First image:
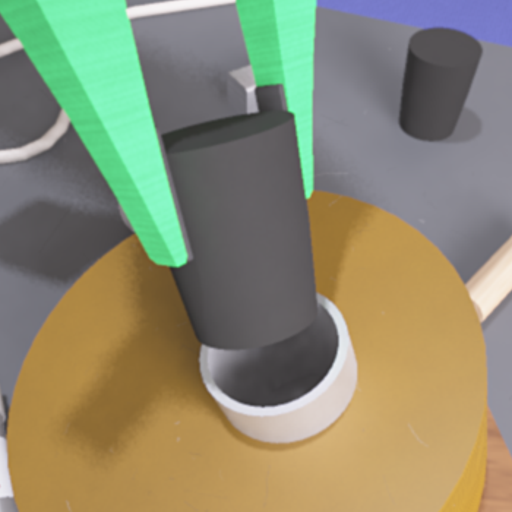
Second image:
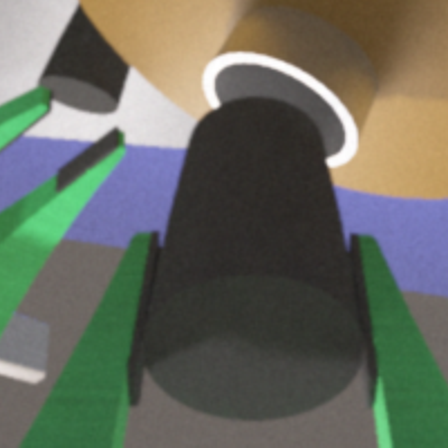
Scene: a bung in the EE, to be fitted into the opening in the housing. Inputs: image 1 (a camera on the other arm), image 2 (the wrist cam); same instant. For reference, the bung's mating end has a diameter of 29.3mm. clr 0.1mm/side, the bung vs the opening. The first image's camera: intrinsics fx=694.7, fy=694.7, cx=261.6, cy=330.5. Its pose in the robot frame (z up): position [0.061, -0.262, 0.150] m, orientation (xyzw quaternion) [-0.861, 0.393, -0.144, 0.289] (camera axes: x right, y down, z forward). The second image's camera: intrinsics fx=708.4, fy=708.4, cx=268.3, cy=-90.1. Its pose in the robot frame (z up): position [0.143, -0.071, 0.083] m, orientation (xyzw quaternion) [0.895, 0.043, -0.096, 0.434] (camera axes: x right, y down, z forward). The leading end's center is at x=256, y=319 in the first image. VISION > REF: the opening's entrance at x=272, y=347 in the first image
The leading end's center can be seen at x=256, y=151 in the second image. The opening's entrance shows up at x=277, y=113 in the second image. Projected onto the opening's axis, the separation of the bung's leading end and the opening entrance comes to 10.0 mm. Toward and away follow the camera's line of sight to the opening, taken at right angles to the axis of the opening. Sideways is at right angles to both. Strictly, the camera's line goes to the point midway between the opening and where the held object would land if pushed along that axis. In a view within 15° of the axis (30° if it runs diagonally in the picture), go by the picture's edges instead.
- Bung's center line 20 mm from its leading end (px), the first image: x=234, y=228
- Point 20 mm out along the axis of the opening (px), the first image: x=247, y=293
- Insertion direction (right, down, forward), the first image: [0.26, 0.55, 0.80]
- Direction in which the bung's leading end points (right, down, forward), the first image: [0.20, 0.89, 0.42]
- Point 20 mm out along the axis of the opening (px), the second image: x=232, y=200
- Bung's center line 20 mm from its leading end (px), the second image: x=254, y=239
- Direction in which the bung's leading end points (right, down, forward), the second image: [-0.01, -0.41, 0.91]
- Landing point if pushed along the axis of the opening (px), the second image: x=277, y=109
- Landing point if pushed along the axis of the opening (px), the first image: x=268, y=345

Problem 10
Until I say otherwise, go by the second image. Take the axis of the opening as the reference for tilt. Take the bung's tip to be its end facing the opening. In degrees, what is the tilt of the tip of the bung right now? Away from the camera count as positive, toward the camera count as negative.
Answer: +23°

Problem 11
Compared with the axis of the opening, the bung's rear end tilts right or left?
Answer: Right

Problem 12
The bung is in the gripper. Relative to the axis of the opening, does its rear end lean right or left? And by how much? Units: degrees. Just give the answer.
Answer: 19 deg right
